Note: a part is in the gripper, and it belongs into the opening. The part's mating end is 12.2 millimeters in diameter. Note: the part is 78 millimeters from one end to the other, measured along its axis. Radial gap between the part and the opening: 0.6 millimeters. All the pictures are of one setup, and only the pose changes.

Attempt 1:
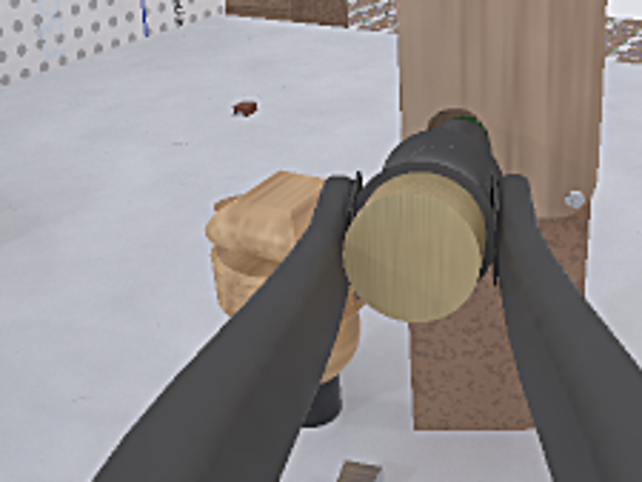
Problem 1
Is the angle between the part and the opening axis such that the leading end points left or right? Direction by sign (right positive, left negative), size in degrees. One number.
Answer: 6
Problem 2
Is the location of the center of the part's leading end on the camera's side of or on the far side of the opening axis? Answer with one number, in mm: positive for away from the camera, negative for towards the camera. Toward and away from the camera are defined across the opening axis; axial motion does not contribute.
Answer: -0.1
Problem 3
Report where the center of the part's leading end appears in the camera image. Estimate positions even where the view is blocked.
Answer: [463, 141]
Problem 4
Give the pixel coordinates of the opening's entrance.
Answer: [455, 136]

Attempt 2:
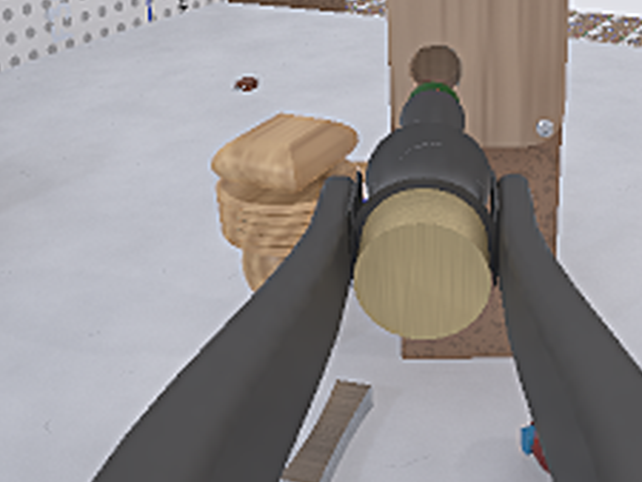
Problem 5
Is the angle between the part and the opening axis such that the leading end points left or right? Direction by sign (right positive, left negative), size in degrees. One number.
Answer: 0
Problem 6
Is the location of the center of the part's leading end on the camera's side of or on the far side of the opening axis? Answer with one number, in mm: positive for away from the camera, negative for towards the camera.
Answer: -0.2
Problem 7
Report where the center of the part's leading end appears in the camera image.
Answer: [433, 106]
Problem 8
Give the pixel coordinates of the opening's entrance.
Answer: [436, 70]

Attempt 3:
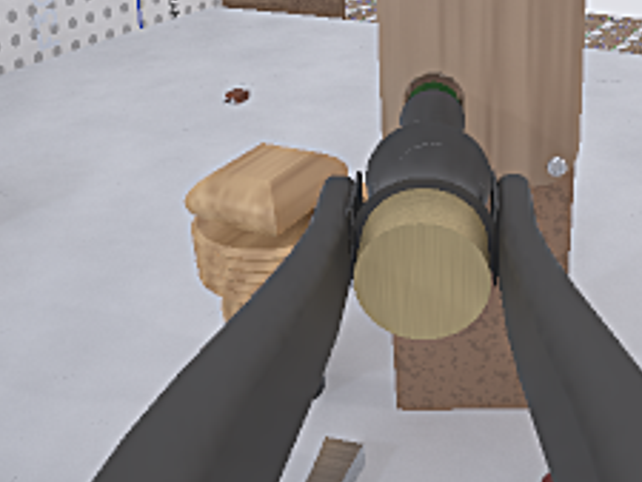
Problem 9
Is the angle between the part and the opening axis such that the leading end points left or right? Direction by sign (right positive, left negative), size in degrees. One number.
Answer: 0
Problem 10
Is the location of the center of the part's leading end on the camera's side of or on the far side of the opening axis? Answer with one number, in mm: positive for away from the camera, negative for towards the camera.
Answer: 0.0
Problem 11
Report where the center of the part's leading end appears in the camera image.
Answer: [433, 106]
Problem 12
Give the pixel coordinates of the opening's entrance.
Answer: [434, 102]

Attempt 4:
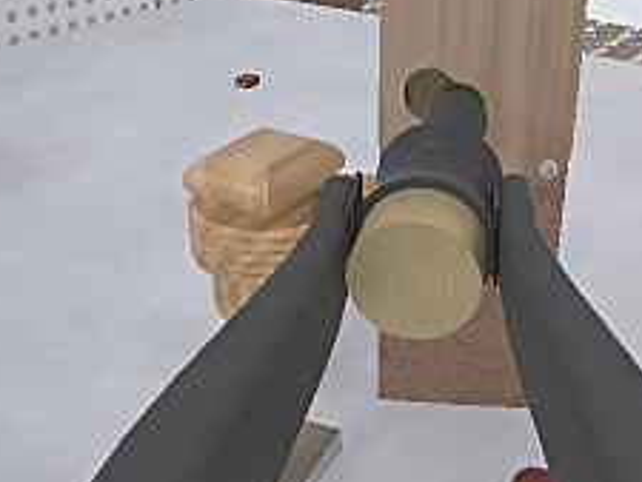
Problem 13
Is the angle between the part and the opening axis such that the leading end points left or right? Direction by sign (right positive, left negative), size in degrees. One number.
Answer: 3
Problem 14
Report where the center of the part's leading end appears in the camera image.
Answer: [459, 107]
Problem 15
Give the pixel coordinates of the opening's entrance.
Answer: [431, 96]

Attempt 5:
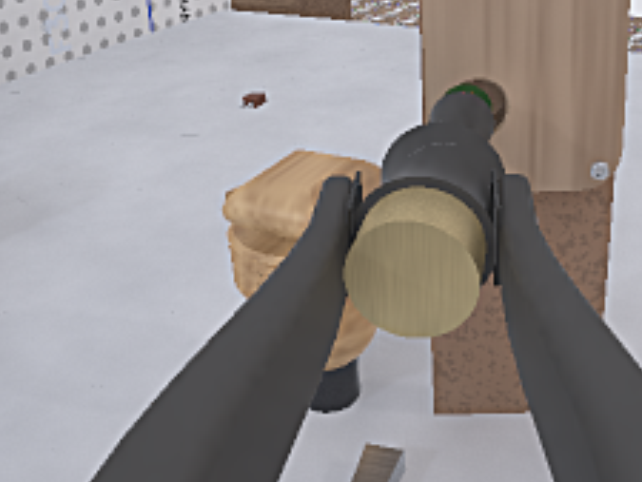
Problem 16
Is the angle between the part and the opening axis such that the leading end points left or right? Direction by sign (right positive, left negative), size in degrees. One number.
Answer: 7
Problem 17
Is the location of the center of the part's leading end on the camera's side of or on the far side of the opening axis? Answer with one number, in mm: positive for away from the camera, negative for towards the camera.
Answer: -1.0
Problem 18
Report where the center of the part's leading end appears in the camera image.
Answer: [466, 108]
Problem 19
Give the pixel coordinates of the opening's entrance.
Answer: [478, 108]

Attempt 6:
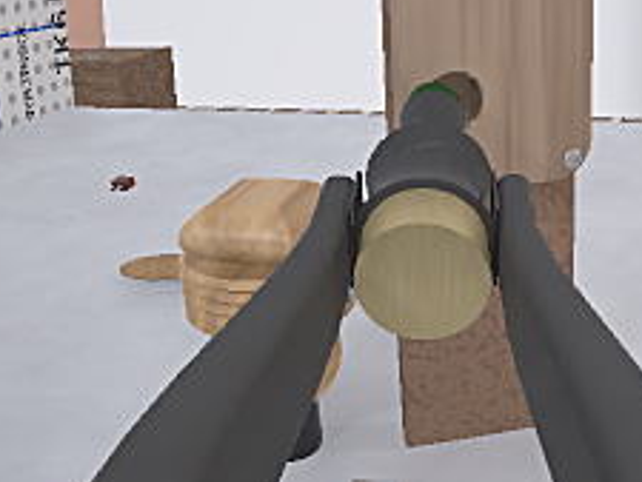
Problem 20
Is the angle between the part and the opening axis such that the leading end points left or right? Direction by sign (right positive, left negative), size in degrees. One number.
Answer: 14
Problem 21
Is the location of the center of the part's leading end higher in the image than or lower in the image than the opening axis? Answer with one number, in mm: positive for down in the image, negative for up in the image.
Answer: 0.5
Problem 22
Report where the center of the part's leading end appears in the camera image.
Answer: [433, 106]
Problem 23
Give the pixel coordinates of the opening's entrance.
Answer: [455, 101]

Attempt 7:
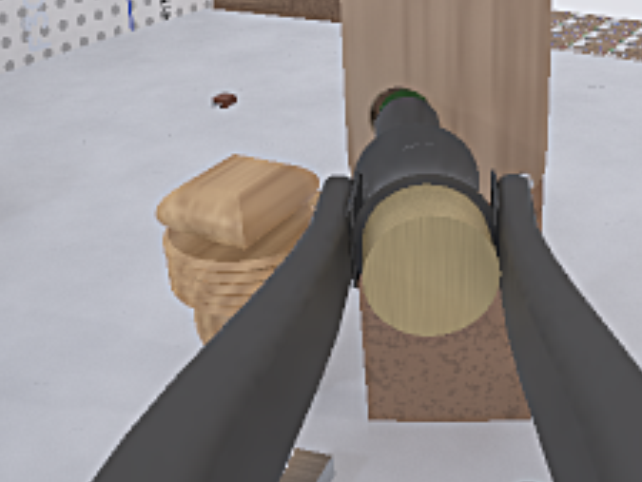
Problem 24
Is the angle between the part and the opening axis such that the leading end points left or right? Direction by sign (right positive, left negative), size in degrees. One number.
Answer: -5
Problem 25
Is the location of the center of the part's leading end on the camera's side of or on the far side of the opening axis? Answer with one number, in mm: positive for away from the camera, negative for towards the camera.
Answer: -1.2
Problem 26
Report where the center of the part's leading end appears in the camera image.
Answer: [405, 114]
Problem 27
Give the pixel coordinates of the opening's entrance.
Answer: [399, 117]

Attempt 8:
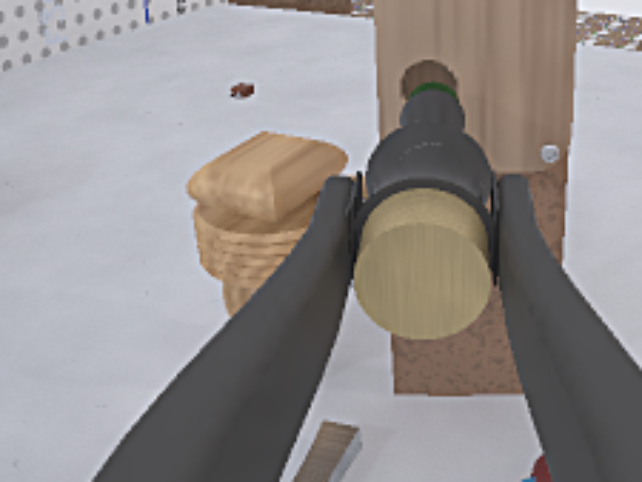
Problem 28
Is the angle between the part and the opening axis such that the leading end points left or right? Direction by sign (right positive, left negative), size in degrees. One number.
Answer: -1
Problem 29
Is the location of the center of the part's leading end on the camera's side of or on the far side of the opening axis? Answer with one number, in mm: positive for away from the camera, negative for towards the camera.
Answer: 1.4
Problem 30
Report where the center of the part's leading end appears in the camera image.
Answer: [433, 106]
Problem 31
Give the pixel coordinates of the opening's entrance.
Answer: [429, 89]
